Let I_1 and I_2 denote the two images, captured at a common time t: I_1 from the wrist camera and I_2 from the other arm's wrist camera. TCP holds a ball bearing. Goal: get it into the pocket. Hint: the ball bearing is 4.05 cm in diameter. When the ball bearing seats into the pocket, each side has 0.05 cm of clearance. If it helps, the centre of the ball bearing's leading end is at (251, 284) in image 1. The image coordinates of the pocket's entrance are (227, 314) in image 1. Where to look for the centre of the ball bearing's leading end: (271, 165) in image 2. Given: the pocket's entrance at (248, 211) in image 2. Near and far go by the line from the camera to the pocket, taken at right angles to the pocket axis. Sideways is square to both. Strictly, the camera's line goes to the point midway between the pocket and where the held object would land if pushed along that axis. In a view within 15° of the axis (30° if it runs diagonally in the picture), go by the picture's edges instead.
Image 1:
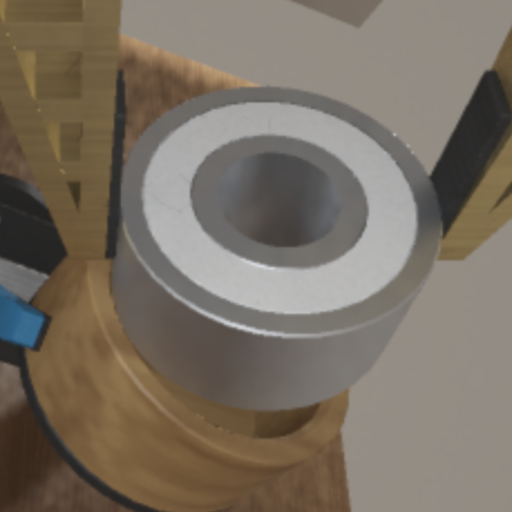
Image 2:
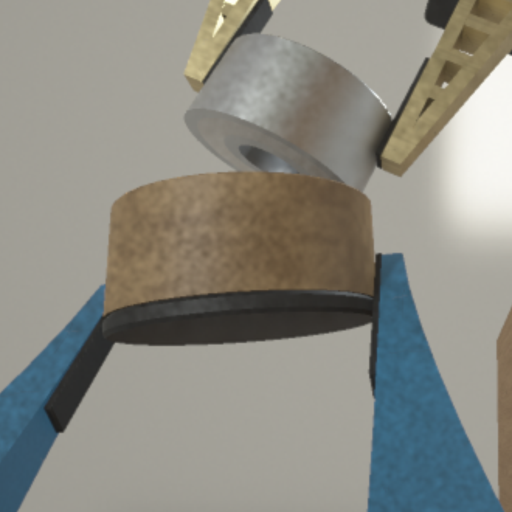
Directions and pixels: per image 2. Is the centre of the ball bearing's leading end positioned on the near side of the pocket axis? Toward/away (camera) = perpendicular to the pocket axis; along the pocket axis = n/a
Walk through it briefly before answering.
Image 2: leading end at (271, 165), pocket at (248, 211)
Image 1: leading end at (251, 284), pocket at (227, 314)
Let g be the gap along the axis, d the offset away from image 2's camera, and s the offset to the right in image 2
s ≈ 4.7 mm
In image 2 it looks 9.8 mm out along the axis: 0.96 g - 0.28 d = 9.8
In image 1 it looks -1.0 mm across the axis (down is positive): 0.83 d - 0.56 s = -1.0
Solving: g = 10.8 mm, d = 2.0 mm
So: no
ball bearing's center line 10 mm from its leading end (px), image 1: (264, 243)
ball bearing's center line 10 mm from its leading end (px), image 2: (293, 127)
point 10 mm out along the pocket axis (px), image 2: (248, 165)
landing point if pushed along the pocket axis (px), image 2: (271, 213)
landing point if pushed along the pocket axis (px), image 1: (207, 322)
